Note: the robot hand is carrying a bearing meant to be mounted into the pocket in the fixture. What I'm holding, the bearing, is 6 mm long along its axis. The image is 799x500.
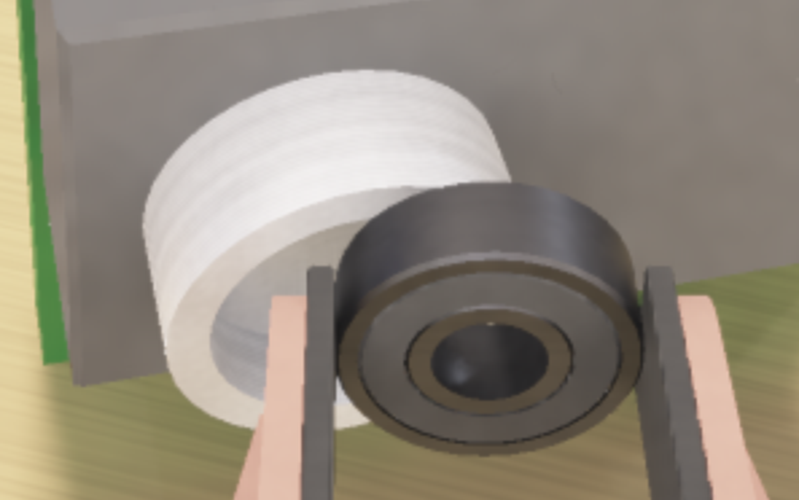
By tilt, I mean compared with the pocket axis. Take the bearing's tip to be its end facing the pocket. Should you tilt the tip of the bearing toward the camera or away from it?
toward

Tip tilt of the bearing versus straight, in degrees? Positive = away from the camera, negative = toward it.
+7°

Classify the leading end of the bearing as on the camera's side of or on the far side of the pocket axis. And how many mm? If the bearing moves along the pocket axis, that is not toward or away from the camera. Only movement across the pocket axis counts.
Camera's side, 2.5 mm

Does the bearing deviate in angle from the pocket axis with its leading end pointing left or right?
Right

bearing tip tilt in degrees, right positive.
13

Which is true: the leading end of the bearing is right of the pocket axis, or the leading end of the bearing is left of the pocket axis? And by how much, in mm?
Right, 8.2 mm

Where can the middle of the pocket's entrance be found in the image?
(357, 315)

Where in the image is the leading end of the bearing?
(484, 286)

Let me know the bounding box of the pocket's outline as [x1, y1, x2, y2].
[210, 216, 500, 406]

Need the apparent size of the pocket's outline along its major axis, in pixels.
299 px

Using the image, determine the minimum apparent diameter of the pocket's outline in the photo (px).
174 px

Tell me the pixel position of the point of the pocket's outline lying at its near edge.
(325, 229)

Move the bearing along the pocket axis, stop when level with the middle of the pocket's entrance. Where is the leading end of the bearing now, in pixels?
(472, 251)

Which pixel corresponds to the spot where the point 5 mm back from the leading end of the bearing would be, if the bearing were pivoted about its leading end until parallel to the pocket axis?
(508, 354)

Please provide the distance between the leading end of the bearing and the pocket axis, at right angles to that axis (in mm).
8.6 mm
